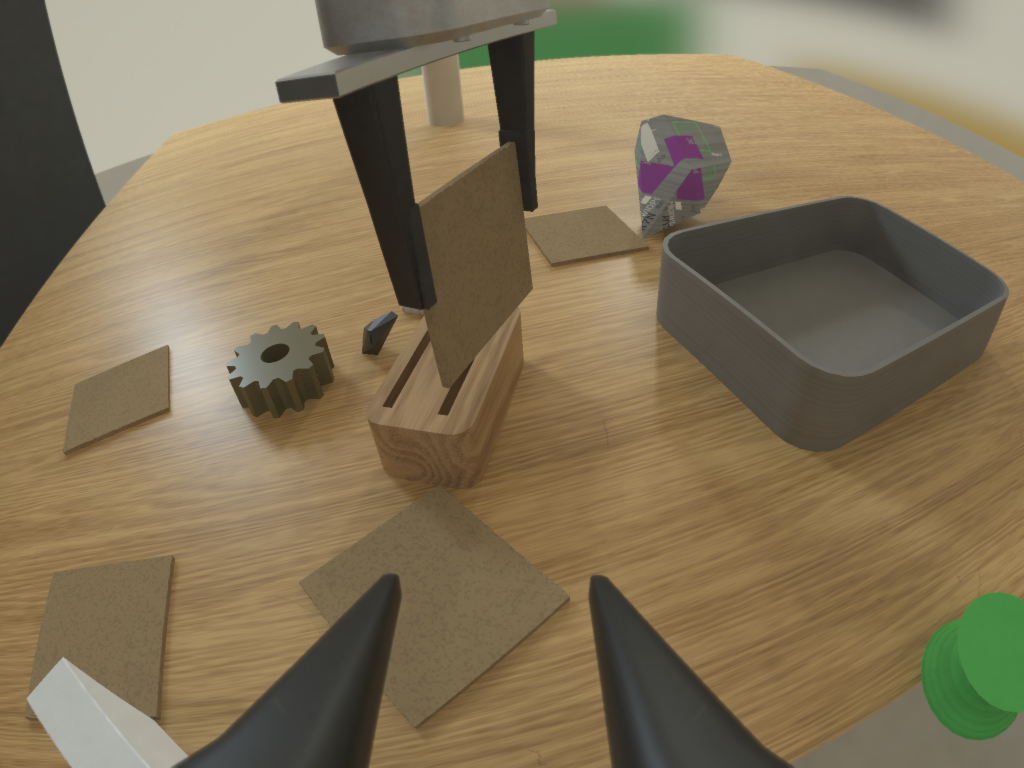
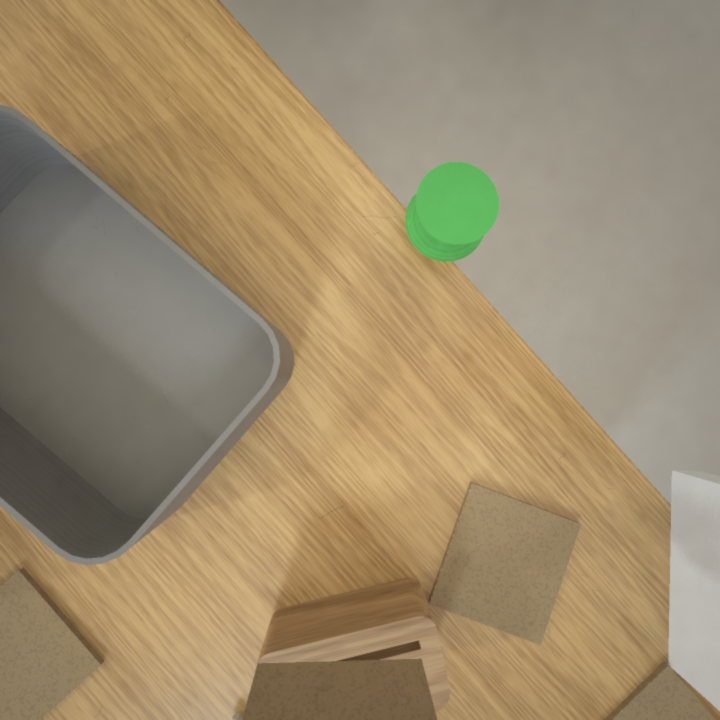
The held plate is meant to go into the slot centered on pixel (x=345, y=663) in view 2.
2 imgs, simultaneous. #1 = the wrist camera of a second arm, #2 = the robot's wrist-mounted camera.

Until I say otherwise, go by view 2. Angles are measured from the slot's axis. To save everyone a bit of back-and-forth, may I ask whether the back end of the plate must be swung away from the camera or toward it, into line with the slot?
Toward
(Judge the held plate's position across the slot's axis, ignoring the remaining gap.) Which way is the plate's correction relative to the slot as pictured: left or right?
Right
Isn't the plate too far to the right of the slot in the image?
No
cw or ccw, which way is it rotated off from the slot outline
cw
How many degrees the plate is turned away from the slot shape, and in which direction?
13° clockwise
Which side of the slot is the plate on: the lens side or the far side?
the lens side
